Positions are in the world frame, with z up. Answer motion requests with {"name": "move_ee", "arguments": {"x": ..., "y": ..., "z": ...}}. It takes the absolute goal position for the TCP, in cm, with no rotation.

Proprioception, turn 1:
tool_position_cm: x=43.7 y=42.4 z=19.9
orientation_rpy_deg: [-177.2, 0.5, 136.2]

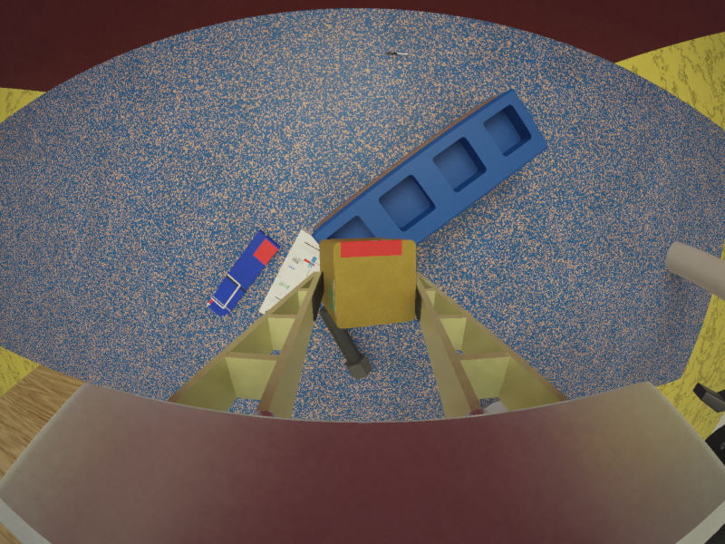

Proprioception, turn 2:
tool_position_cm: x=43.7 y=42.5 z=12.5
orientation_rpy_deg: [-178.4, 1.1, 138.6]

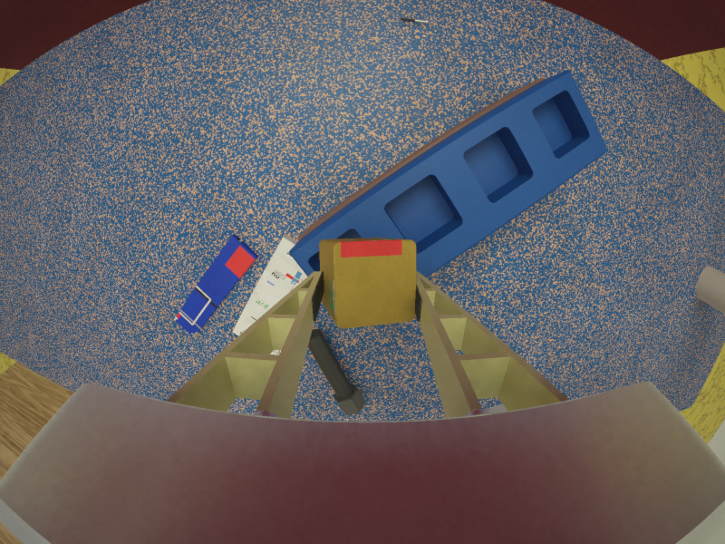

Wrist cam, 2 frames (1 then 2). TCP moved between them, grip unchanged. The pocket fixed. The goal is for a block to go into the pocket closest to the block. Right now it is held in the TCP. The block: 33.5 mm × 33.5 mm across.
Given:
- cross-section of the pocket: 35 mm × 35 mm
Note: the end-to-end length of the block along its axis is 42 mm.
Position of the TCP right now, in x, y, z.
x=43.7 y=42.5 z=12.5

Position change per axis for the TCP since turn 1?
x=0.0 y=0.1 z=-7.4
